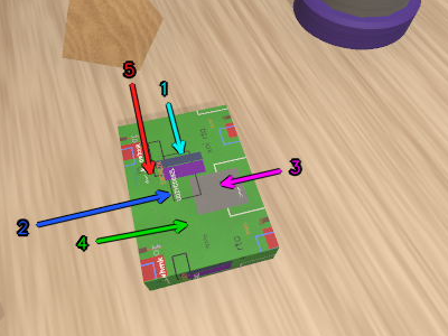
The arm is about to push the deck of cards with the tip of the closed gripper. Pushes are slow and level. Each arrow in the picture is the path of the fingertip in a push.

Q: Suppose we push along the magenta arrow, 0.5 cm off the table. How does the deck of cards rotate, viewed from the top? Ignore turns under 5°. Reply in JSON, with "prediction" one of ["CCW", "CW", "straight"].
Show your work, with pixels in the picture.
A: The push goes from (279, 171) to (223, 184).
In the picture, it goes mostly left.
The center of mass is at (191, 189).
The push's line passes through the center of mass.
Pushing left, through the center of mass, slides it with almost no turn.
Answer: {"prediction": "straight"}
